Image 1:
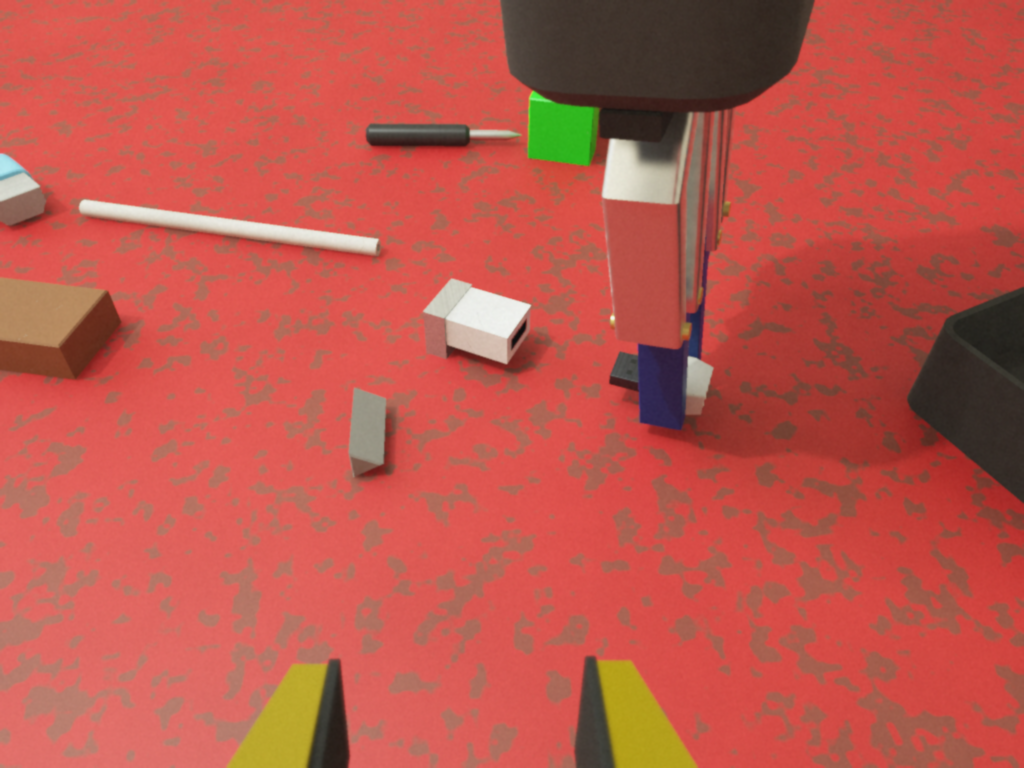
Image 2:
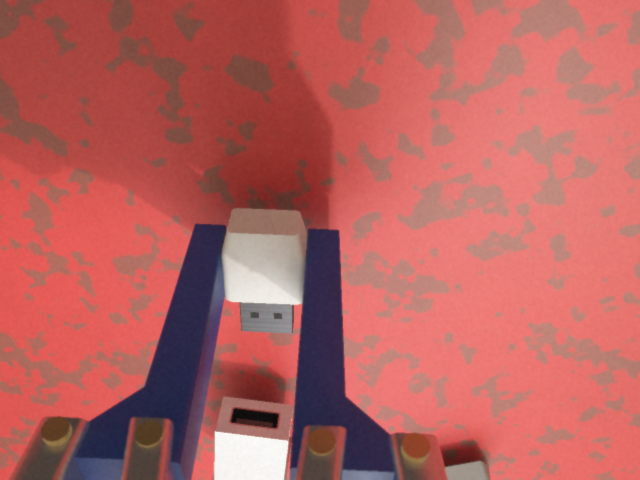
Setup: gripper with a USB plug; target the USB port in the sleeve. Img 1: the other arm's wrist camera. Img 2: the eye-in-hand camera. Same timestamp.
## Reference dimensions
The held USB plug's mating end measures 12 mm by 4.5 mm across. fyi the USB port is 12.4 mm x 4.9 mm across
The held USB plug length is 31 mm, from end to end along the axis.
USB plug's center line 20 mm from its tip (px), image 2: (265, 260)
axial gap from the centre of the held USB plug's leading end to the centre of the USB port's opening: 35.0 mm
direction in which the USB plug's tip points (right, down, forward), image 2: [-0.03, 0.78, 0.63]
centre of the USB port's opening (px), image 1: (518, 334)
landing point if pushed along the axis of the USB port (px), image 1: (517, 337)
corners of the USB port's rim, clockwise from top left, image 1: (526, 318), (526, 329), (511, 350), (511, 339)
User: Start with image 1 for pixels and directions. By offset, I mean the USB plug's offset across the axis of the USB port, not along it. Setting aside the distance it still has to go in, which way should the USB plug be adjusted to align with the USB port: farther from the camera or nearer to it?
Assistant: Farther
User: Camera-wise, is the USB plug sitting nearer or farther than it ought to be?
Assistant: nearer
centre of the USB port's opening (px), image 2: (255, 418)
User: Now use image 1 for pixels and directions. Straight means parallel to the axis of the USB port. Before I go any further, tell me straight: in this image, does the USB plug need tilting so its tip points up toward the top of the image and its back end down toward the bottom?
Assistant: Yes
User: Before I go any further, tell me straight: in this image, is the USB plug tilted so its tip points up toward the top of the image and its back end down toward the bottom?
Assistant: No
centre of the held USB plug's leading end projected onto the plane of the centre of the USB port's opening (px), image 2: (260, 418)
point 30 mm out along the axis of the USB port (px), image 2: (260, 340)
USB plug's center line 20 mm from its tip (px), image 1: (674, 382)
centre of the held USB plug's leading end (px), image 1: (614, 367)
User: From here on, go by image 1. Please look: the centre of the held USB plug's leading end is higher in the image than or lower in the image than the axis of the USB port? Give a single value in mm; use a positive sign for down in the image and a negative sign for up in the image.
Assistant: 1.0
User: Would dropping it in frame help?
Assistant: No
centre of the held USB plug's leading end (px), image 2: (267, 326)
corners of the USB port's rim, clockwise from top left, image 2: (233, 407), (279, 413), (277, 428), (230, 422)
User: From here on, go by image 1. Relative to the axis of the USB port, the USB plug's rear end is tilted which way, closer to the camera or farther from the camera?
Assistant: farther
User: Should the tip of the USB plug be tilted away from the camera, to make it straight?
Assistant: Yes
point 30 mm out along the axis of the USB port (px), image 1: (601, 360)
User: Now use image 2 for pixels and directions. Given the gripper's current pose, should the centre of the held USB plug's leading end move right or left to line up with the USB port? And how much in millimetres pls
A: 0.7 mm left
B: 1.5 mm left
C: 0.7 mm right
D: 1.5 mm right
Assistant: B
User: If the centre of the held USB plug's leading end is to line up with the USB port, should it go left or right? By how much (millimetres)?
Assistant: 1.5 mm left
